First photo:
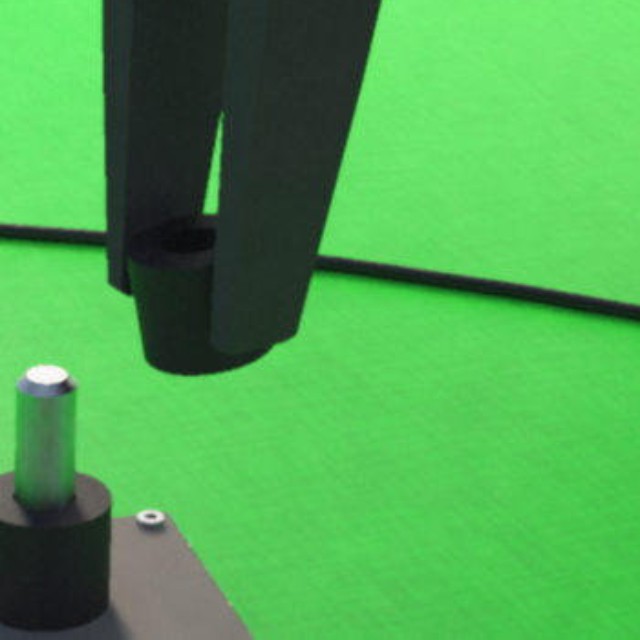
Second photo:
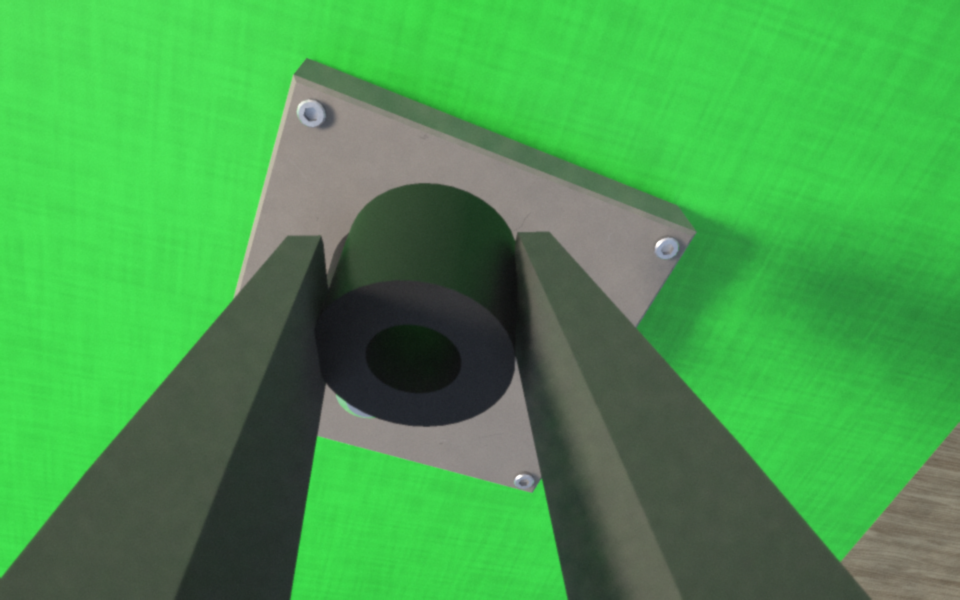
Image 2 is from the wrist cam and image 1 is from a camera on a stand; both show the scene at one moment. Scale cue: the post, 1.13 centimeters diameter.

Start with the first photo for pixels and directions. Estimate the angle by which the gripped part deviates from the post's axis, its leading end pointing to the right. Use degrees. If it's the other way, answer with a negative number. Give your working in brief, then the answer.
Leading end at [210, 347]
20 mm back along its center line: [194, 249]
If it were straight, that would be at [214, 247]
The difference has a component of 19.3 px to the left
At about 5.43 px/mm, that's 19.3 / 5.43 = 3.6 mm
Its tail end leans asin(3.6 / 20) = 10° that way, so its leading end points to the right
Answer: 10
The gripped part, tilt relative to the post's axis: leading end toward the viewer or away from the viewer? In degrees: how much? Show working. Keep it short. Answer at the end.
If it were straight, the gripped part would be seen about 66° from end-on
It's seen about 66° from end-on
Its tail end leans 66 - 66 = 0°
Answer: 0°
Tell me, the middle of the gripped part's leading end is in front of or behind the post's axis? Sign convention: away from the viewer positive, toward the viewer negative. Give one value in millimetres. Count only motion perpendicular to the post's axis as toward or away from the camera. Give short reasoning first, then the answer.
The first photo: leading end at [210, 347], post at [46, 374]
The second photo: leading end at [432, 256], post at [367, 401]
Let g be the gap along the axis, d the offset away from the first photo's camera, and s the offset to the right in the first photo
s ≈ 30.1 mm
In the first photo it looks 5.5 mm out along the axis: 0.91 g + 0.41 d - 0.01 s = 5.5
In the second photo it looks 6.4 mm across the axis (right is positive): -0.88 d + 0.48 s = 6.4
Solving: g = 2.3 mm, d = 9.1 mm
Answer: 9.1
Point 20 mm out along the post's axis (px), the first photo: [48, 273]
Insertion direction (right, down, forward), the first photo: [-0.04, 0.94, 0.35]
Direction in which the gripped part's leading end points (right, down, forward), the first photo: [0.14, 0.92, 0.36]
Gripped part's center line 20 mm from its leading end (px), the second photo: [415, 350]
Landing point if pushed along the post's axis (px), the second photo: [433, 249]
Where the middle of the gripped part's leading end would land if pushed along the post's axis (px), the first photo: [210, 358]
